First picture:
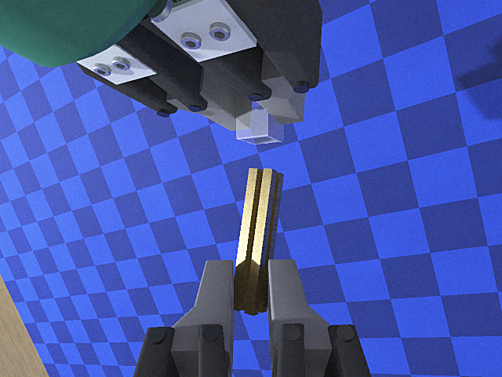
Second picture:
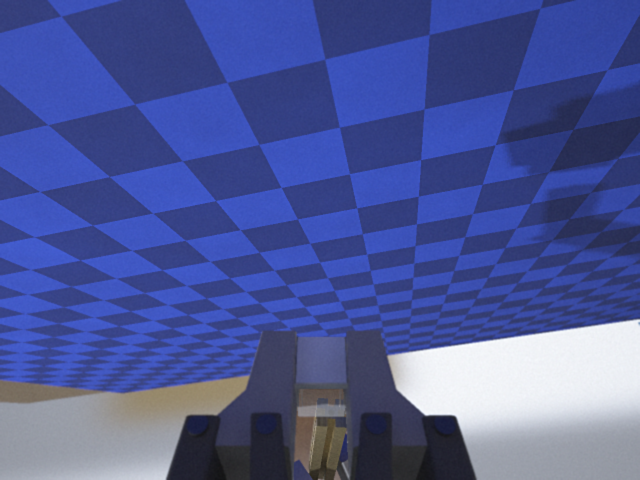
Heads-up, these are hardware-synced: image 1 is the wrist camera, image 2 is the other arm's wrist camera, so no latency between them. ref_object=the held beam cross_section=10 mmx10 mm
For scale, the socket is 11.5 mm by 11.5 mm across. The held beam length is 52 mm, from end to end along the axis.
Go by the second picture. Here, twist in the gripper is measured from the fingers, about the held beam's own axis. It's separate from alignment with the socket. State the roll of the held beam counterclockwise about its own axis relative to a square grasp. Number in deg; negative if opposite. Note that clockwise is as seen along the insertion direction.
31.5
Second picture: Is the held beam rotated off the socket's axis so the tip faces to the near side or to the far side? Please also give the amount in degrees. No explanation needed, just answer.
far side, 8.1°
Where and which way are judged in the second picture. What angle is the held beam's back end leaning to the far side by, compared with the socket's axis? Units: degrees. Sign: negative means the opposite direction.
-8.1
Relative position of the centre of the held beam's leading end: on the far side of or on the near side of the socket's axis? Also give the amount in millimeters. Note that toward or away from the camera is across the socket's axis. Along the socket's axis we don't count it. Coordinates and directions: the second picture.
near side, 1.1 mm
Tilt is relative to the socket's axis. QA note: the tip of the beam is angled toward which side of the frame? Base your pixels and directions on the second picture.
Right
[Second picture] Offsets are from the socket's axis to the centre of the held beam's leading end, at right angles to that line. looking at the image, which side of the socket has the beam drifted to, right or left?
right
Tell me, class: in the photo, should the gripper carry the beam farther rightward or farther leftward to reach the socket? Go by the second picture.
It should carry it farther leftward.
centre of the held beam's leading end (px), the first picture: (266, 171)
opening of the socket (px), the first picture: (260, 140)
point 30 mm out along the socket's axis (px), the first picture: (260, 216)
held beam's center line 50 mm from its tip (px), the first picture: (249, 303)
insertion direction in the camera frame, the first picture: [0.00, -1.00, 0.02]
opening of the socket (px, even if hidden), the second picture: (321, 394)
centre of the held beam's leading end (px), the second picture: (331, 412)
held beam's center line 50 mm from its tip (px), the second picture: (320, 471)
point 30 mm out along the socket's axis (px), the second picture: (321, 425)
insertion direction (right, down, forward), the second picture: [0.00, -0.66, -0.75]
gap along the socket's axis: 12.5 mm
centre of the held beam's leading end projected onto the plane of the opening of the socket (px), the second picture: (332, 398)
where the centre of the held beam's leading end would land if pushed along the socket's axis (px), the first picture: (266, 139)
